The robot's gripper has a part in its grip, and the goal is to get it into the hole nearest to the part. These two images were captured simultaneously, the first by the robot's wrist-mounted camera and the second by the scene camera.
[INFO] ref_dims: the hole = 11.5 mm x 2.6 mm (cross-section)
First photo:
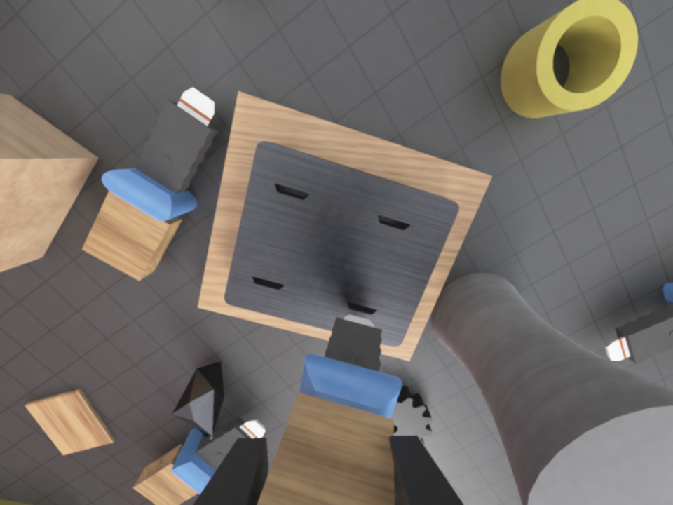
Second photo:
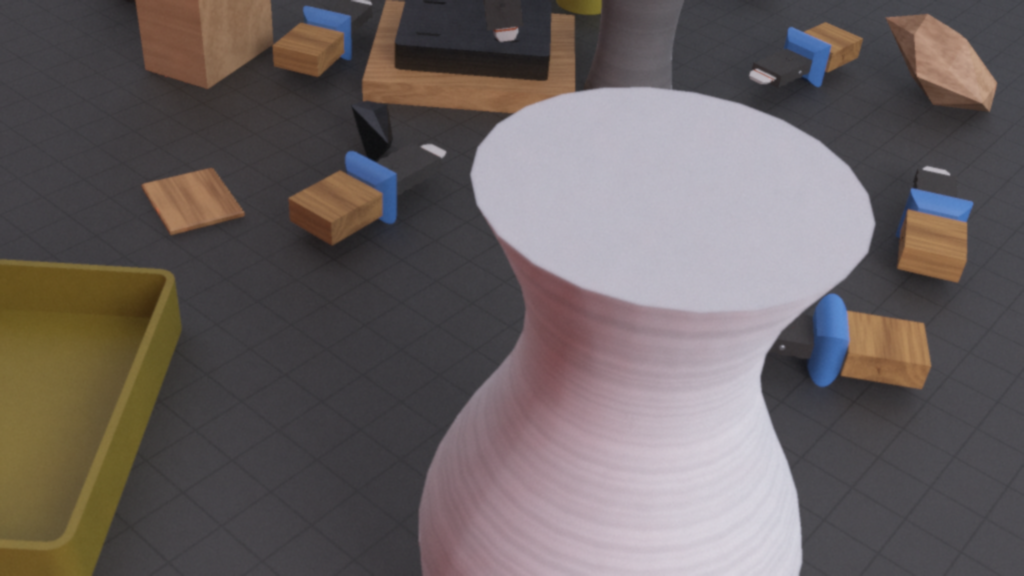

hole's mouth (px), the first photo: (361, 308)
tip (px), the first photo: (359, 318)
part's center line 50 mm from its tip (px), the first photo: (336, 447)
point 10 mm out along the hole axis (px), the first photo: (364, 323)
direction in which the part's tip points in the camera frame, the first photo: [0.17, -0.33, 0.93]
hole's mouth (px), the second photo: (506, 40)
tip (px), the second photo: (506, 39)
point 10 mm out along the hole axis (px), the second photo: (508, 19)
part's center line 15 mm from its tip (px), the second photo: (503, 9)
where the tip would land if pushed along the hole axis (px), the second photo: (506, 43)
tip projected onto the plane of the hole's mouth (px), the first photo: (358, 316)
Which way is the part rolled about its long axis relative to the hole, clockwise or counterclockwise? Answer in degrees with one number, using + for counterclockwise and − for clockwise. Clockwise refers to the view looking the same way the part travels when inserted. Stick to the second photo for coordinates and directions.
5.8
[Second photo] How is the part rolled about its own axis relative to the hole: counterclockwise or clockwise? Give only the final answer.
counterclockwise
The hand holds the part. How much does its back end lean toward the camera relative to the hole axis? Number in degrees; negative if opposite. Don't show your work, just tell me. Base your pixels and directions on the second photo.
5.0
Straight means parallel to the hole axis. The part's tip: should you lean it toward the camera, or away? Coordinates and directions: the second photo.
toward
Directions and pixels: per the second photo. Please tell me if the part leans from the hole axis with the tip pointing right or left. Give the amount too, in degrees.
right, 9.6°
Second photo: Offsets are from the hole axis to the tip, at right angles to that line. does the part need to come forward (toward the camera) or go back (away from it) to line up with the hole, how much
back, 3 mm
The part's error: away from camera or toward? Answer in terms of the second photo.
Toward the camera.
